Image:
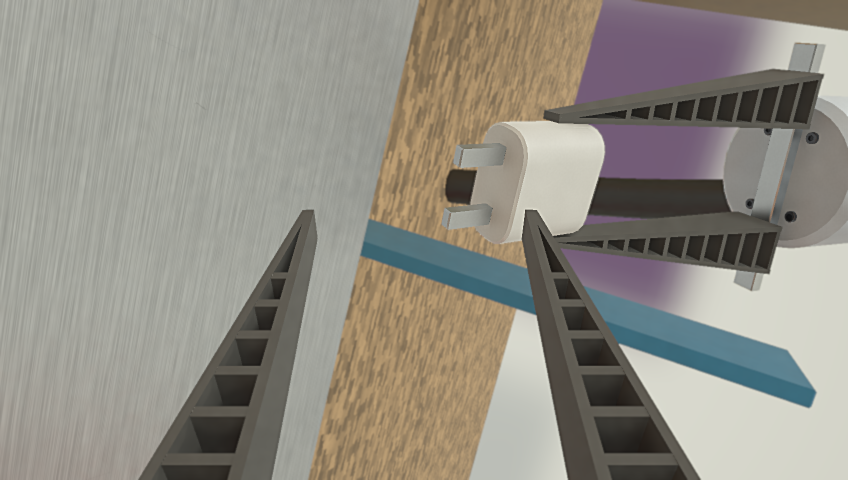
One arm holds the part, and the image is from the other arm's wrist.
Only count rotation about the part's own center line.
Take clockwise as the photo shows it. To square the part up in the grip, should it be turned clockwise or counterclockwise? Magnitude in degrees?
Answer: Counterclockwise, 9 deg

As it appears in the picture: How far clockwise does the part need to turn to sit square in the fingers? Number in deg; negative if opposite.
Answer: -9

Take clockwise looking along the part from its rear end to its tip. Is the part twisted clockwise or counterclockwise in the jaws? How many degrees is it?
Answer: Counterclockwise, 9 deg

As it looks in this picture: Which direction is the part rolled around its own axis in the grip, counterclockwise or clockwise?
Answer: Clockwise
